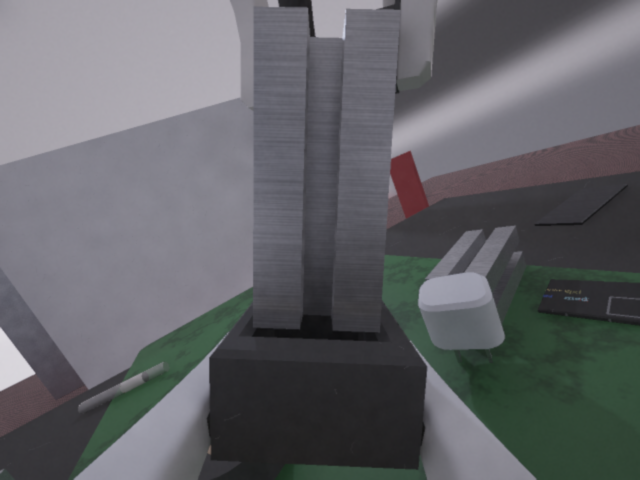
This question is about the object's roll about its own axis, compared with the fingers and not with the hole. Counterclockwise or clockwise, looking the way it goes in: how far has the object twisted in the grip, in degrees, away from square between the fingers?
counterclockwise, 24 degrees

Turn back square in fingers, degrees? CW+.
+24°
